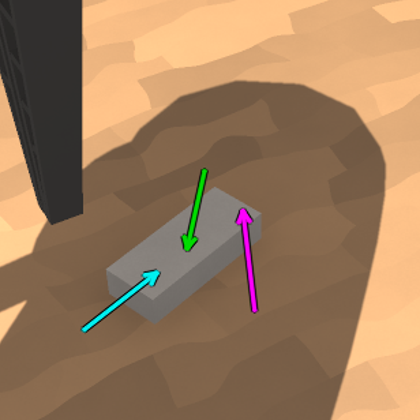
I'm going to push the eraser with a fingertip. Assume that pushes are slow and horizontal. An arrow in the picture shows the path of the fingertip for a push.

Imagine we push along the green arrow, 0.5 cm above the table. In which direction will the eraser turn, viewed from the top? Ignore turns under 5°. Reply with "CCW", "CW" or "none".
CW
